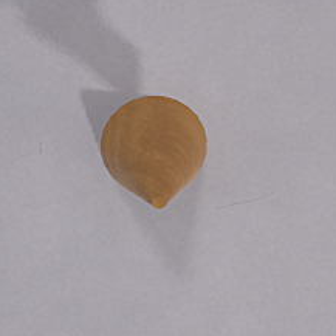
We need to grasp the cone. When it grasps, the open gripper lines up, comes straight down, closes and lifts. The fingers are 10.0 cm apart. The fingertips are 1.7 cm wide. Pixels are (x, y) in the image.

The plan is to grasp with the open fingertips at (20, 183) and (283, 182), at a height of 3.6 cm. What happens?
It's held firmly, and lifts cleanly.
